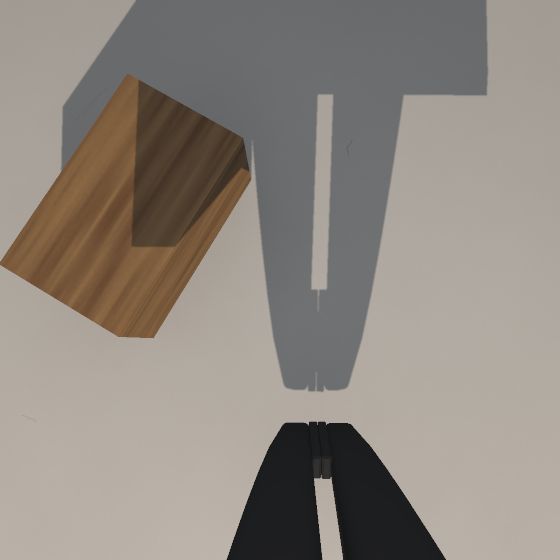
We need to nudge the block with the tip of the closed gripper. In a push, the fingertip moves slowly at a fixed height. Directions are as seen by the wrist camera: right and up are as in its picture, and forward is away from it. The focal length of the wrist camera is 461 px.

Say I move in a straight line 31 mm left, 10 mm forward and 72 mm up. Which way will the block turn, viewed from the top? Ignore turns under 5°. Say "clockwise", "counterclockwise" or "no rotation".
counterclockwise
